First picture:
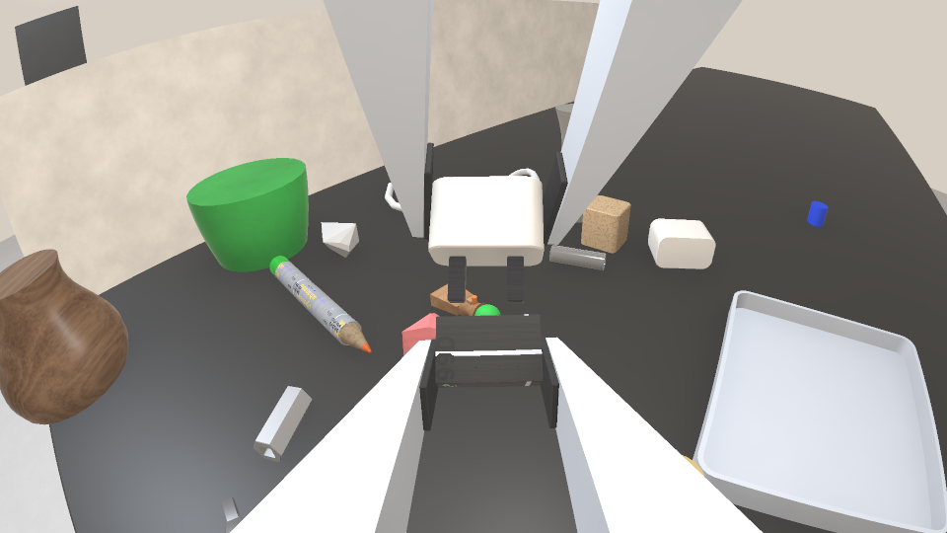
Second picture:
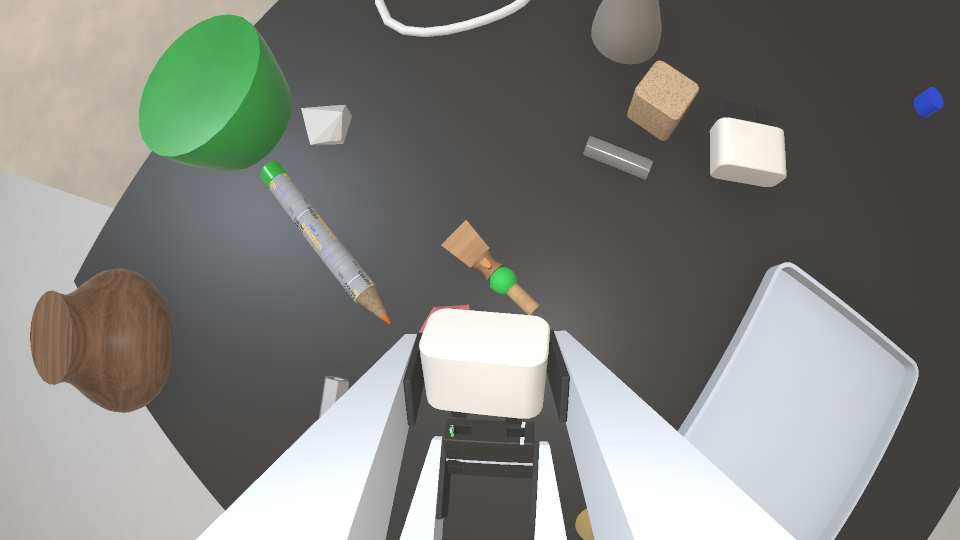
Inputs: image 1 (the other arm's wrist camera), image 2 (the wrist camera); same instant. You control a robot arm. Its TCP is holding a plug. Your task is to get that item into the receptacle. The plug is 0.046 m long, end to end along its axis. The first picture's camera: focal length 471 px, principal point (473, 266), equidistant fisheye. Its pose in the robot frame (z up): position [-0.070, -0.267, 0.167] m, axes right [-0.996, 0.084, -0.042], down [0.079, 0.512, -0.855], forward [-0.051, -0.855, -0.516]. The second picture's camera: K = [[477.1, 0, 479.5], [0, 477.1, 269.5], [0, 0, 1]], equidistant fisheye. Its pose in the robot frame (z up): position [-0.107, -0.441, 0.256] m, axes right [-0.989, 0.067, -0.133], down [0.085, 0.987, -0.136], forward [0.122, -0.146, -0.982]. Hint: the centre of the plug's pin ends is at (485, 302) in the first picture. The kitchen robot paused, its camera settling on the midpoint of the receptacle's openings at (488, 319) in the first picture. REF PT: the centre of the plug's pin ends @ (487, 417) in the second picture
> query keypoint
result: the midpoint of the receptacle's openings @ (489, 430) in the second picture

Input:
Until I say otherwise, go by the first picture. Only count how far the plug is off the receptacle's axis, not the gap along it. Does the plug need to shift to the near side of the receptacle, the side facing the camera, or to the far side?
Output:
near
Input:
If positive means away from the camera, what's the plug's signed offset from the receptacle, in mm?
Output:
+1 mm
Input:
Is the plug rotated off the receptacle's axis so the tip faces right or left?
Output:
left
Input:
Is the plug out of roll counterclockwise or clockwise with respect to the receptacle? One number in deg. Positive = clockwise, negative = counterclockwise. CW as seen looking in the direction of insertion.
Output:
3
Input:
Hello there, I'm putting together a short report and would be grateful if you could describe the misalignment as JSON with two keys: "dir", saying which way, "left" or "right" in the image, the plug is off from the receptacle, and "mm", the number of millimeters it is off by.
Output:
{"dir": "left", "mm": 1}
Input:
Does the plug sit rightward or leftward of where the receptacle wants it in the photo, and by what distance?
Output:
Leftward, 1 mm
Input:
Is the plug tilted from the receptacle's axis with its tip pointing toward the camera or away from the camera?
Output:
away
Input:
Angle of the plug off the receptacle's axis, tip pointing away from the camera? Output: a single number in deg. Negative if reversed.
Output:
5
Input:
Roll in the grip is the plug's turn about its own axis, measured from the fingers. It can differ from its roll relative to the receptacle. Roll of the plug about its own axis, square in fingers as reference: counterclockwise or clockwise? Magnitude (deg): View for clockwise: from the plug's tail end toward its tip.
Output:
clockwise, 9°
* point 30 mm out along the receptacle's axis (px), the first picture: (486, 244)
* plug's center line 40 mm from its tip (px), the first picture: (487, 203)
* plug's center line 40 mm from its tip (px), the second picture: (485, 347)
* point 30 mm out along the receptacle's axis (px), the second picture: (486, 377)
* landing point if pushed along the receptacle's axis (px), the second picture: (488, 429)
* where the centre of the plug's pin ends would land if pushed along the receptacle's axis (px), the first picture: (486, 320)
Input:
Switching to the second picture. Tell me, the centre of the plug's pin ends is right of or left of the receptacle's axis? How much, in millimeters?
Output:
left, 1 mm
